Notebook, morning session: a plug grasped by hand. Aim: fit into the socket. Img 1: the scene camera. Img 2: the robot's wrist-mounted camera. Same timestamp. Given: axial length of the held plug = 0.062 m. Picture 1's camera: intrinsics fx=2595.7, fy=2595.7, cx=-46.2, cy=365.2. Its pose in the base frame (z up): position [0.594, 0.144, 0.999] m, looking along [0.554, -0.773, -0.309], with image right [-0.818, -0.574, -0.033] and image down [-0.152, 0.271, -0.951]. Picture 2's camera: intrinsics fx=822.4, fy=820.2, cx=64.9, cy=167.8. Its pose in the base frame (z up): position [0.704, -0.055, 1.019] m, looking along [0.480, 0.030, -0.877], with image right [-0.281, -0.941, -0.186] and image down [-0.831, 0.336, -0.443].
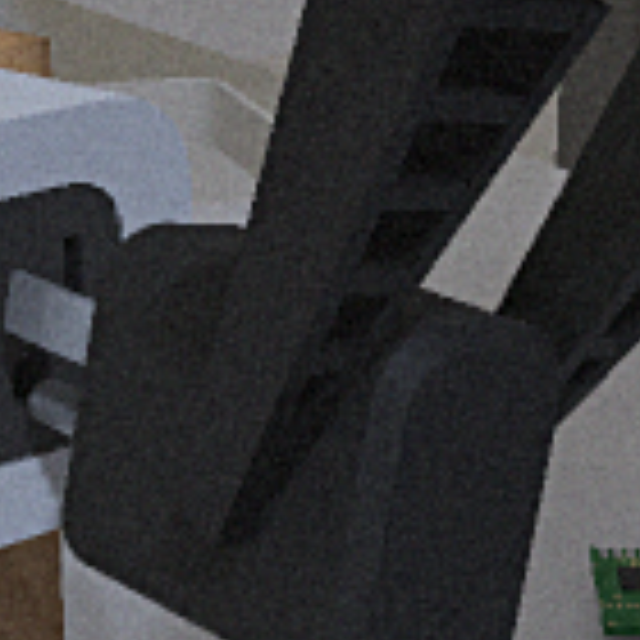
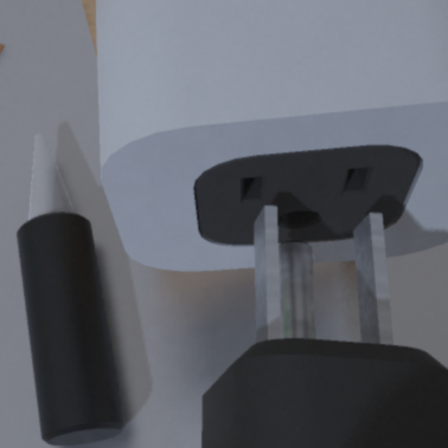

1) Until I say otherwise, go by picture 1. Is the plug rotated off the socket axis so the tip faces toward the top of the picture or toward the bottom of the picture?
Up
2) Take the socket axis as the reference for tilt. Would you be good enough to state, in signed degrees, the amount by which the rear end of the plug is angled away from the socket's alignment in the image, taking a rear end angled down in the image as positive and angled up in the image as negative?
+4°
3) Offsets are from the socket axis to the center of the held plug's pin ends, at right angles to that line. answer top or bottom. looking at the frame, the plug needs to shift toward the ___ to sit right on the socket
top
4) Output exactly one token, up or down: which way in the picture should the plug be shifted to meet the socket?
up
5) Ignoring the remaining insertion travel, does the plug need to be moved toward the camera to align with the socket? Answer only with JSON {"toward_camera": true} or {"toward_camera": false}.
{"toward_camera": true}
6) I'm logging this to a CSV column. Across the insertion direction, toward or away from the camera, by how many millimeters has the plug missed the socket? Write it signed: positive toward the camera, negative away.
-0.7
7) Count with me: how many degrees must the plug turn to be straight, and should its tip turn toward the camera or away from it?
4 degrees, toward the camera.
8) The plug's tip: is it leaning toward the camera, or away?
away
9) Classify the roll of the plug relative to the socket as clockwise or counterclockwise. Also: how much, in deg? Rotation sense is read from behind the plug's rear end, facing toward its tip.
11° clockwise
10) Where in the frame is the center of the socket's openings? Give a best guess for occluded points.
(31, 327)
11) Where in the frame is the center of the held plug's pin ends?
(52, 345)
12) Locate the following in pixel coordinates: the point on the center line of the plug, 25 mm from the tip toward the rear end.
(198, 410)
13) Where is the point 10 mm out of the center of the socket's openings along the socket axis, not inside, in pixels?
(92, 347)
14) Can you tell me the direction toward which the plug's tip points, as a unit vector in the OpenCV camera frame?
[-0.55, -0.26, 0.79]
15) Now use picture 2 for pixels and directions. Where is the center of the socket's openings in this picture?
(301, 202)
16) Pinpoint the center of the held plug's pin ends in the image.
(305, 230)
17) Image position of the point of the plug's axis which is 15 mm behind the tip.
(310, 343)
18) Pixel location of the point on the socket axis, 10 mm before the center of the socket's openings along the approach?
(312, 274)
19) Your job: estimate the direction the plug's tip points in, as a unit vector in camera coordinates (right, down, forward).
[0.08, -0.91, 0.41]
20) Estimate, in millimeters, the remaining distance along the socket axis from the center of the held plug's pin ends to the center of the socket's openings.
3.4 mm
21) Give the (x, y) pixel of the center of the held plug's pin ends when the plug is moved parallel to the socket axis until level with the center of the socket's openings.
(301, 206)
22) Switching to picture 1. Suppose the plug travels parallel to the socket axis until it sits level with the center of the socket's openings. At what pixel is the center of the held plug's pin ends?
(32, 339)
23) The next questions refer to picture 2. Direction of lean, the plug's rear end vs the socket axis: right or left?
Left
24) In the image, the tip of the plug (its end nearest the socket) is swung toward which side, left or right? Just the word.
right
